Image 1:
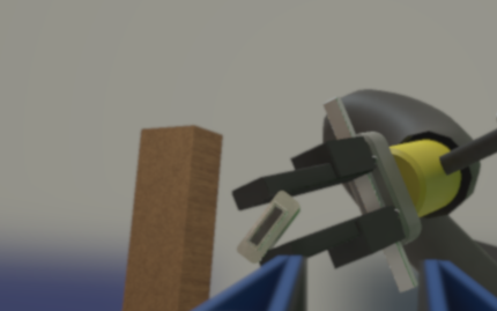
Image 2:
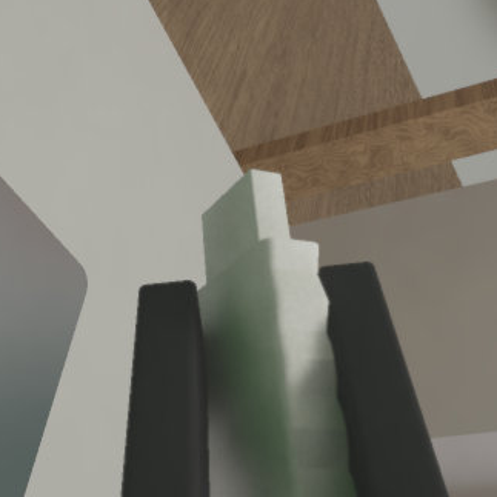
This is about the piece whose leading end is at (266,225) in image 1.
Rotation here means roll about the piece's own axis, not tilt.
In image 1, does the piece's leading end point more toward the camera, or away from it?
Toward
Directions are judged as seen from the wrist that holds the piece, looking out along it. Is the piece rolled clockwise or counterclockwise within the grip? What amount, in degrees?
Clockwise, 31°
